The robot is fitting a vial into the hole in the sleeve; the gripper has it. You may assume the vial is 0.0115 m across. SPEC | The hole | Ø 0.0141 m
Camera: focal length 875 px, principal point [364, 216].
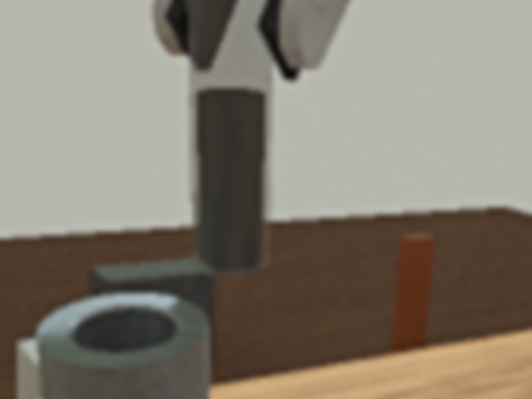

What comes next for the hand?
Shift the vial 15.1 mm left and 12.4 mm toward the camera. Then push it straight in.

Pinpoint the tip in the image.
[231, 265]

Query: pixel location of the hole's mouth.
[124, 326]

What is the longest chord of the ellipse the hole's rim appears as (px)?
107

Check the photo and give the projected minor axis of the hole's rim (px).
45

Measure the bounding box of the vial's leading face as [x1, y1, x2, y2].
[196, 252, 265, 278]

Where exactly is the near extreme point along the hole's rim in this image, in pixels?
[122, 350]

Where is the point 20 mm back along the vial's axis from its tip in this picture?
[231, 135]

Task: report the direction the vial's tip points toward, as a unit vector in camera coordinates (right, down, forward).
[-0.05, 0.94, 0.33]

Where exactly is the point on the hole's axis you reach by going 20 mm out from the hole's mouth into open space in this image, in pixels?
[118, 185]

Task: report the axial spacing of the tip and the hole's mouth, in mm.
3.5

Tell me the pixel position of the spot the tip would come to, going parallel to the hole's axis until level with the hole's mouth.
[231, 286]
